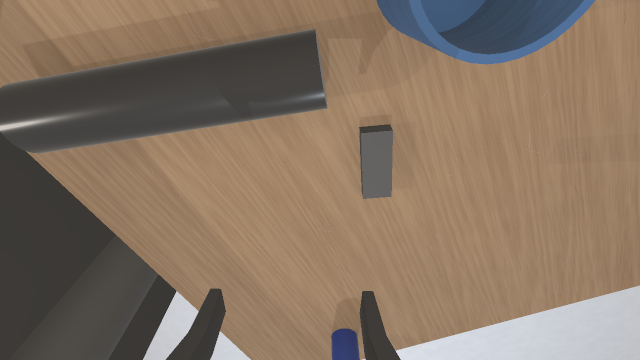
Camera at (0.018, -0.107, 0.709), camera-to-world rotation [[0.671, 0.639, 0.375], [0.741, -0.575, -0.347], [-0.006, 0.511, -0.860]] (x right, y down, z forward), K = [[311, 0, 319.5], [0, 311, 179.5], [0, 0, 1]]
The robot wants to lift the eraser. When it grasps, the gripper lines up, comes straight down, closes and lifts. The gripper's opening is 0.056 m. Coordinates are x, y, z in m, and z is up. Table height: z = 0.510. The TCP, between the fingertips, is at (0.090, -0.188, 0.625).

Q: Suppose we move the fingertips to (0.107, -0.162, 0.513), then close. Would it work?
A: No

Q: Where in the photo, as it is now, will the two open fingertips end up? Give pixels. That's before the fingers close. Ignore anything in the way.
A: (307, 163) and (386, 164)

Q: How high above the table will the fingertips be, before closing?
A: 0.003 m
